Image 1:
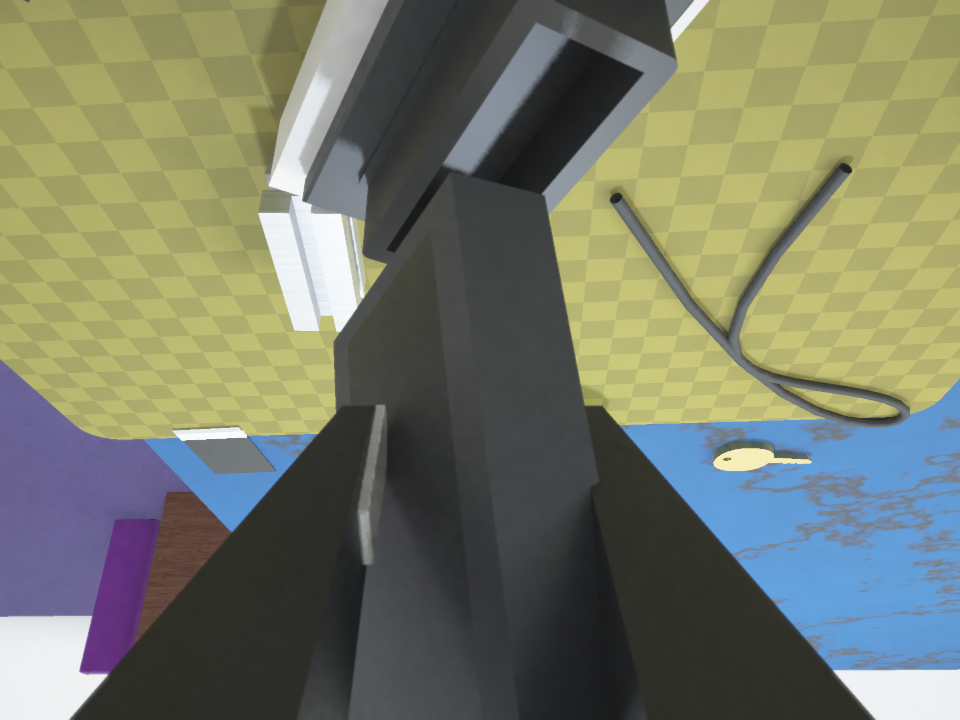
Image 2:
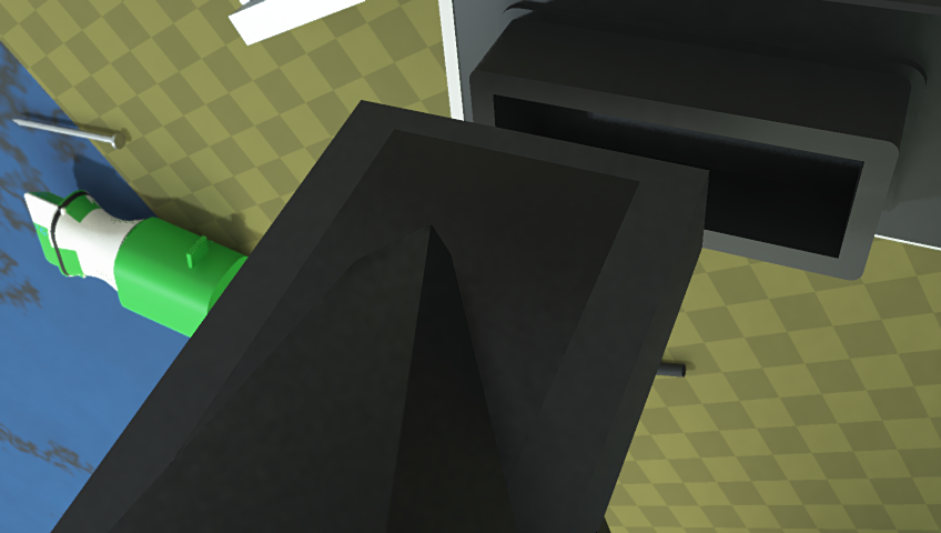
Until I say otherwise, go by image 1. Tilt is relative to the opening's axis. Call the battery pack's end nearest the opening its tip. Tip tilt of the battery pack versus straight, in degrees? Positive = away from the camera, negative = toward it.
-3.9°

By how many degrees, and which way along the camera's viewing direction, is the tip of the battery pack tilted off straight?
3.9° toward the camera

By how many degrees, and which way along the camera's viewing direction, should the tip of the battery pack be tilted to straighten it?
3.9° away from the camera

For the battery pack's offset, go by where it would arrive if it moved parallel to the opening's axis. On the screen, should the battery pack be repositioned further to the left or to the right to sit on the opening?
It should be repositioned further to the right.

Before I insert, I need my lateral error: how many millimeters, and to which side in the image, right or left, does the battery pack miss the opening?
12.9 mm, left

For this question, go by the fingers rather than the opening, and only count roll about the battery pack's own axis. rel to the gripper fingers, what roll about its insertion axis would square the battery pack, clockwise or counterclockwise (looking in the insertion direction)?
counterclockwise

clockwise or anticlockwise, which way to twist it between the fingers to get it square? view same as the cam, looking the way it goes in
anticlockwise

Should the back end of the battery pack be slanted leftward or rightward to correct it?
It should be slanted leftward.

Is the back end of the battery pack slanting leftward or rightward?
It slants rightward.

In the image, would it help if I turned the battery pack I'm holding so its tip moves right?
Yes

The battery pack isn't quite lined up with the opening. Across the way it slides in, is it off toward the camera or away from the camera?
away

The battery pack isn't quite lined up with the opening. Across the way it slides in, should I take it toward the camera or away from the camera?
toward
